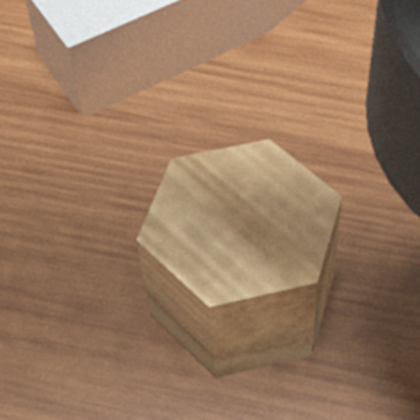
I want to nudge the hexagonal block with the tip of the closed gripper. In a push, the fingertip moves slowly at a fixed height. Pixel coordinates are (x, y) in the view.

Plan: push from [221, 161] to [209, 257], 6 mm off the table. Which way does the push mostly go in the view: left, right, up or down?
down

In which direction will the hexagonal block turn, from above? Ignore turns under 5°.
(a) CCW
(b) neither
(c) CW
a
